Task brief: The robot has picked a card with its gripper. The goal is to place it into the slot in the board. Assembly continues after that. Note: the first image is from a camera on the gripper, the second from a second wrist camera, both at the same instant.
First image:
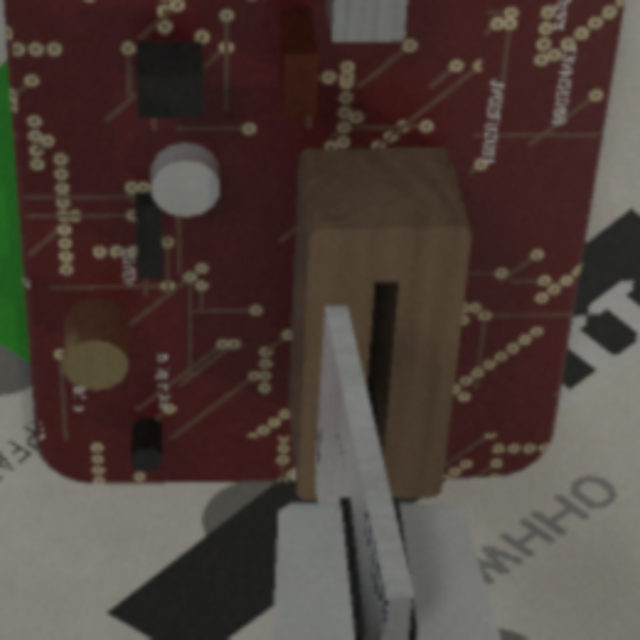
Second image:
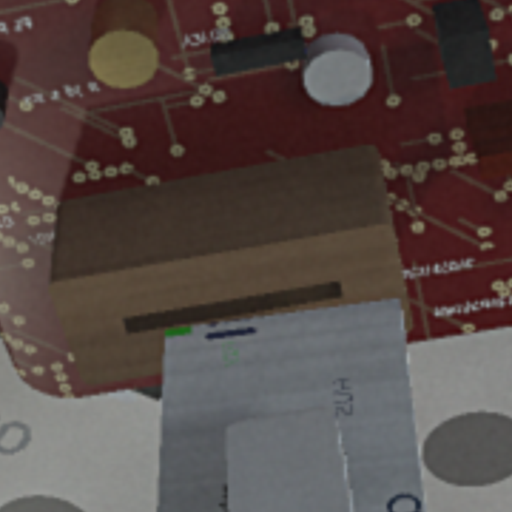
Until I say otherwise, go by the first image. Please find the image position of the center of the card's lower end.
(329, 395)
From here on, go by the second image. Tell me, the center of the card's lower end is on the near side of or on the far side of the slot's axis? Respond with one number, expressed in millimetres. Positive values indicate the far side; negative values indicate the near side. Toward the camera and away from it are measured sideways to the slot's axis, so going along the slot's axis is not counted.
-7
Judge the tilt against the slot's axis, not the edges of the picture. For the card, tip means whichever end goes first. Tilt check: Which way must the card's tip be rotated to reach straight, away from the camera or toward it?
The tip must be rotated 4° away from the camera.
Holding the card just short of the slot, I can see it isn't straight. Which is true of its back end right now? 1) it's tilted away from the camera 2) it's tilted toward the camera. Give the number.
1
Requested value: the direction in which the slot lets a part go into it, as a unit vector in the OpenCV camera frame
[0.01, -0.53, 0.85]
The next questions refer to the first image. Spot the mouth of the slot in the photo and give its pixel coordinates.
(379, 371)
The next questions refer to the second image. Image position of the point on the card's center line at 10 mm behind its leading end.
(285, 398)
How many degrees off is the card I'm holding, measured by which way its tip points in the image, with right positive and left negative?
2°
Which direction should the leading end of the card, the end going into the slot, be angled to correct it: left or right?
left
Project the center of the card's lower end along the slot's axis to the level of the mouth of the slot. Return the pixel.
(276, 254)
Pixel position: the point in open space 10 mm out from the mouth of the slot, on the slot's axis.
(235, 375)
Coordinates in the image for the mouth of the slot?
(231, 307)
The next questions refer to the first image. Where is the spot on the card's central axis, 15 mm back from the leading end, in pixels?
(354, 519)
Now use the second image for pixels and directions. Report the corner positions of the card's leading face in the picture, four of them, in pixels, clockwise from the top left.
(165, 328), (399, 296), (402, 311), (170, 341)
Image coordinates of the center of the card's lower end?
(282, 319)
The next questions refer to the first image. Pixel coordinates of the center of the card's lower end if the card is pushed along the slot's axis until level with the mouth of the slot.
(320, 327)
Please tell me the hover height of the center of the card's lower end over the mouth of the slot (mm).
10
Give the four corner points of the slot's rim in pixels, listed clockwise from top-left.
(374, 282), (399, 281), (383, 454), (361, 455)
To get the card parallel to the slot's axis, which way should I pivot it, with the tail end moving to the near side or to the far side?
near side
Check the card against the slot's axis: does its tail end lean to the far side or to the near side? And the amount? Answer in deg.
3° to the far side
